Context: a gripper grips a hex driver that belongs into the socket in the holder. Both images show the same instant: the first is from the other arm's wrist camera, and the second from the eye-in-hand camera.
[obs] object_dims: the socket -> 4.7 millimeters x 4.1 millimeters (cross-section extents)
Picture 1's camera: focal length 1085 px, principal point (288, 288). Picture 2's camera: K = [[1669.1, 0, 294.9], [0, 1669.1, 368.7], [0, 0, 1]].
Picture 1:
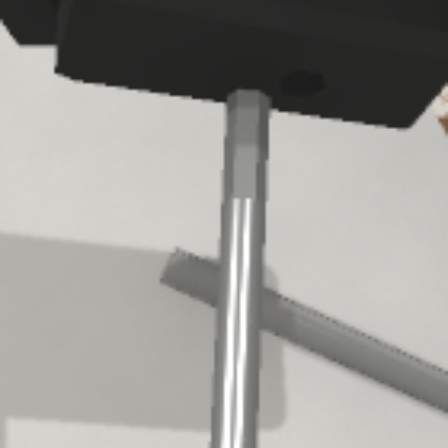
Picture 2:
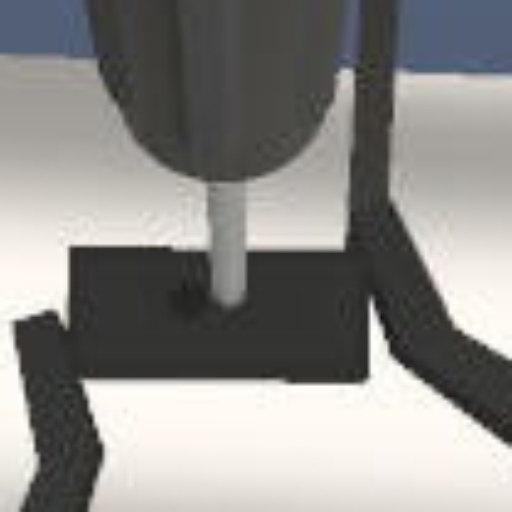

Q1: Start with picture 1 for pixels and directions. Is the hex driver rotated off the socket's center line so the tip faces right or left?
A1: Right

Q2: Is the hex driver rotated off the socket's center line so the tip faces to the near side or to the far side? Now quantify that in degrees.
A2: 10° to the near side

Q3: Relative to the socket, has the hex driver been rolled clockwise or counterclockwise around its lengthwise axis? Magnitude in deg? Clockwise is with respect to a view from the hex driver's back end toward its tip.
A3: Unclear from this view: somewhere between 4° counterclockwise and 35° counterclockwise. A closer look or another angle would help.

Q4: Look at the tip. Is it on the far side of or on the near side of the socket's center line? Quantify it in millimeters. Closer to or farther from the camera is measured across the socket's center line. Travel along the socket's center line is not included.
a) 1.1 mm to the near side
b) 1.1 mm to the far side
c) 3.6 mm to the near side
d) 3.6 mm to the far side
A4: a

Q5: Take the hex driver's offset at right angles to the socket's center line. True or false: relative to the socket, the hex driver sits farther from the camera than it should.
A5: False

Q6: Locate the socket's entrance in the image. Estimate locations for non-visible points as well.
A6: (301, 86)

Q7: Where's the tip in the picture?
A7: (248, 95)

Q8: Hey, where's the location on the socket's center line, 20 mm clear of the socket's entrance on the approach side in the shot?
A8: (313, 293)

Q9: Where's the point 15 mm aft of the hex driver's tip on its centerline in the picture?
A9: (241, 261)

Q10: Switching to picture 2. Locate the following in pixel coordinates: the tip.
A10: (229, 293)

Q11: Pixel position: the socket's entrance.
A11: (187, 299)

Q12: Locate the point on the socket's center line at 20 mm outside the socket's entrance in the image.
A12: (178, 282)

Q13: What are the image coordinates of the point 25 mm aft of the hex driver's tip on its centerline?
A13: (227, 221)

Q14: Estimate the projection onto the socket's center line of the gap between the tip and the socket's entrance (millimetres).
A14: 1.4

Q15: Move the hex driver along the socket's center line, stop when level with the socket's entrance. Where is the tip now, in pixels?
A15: (229, 294)

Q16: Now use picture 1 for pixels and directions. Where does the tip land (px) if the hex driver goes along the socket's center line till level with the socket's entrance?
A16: (248, 81)
